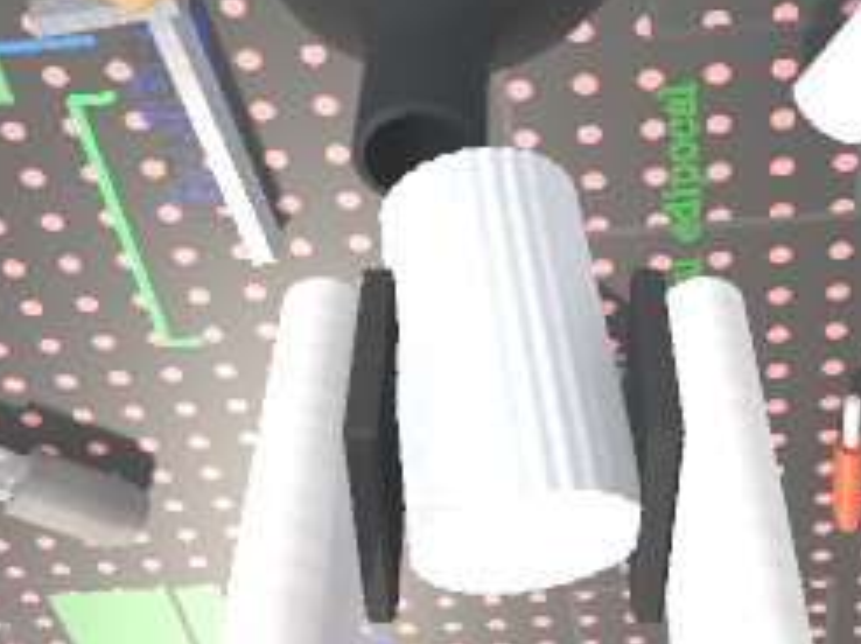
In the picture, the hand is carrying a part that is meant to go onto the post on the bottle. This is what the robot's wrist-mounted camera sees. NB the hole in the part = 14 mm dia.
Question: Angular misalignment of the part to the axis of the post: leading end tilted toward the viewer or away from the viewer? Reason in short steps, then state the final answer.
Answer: Leading end at (478, 208)
20 mm back along its center line: (511, 418)
If it were straight, that would be at (473, 395)
The difference has a component of 26.3 px away from the viewer
At about 8.28 px/mm, that's 26.3 / 8.28 = 3.2 mm
Its rear end leans asin(3.2 / 20) = 9° that way, so its leading end points toward the viewer
So: toward

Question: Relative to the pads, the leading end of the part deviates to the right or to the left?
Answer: left

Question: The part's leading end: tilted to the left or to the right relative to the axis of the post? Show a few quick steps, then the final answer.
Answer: Leading end at (478, 208)
20 mm back along its center line: (511, 418)
If it were straight, that would be at (473, 395)
The difference has a component of 40.2 px to the right
At about 12.96 px/mm, that's 40.2 / 12.96 = 3.1 mm
Its rear end leans asin(3.1 / 20) = 9° that way, so its leading end points to the left
So: left

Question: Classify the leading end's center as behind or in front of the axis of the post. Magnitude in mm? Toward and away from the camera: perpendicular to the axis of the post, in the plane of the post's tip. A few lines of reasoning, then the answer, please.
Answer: Leading end at (478, 208), post at (419, 158)
Gap along the axis ≈ 4.0 mm
Pushed straight on, it lands at (479, 178)
Its miss has a component of 17.1 px away from the viewer
Scale that way ≈ 8.11 px/mm
Offset = 17.1 / 8.11 = 2.1 mm
So: behind, 2.1 mm
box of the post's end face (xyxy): [351, 105, 487, 207]
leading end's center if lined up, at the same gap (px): (416, 188)
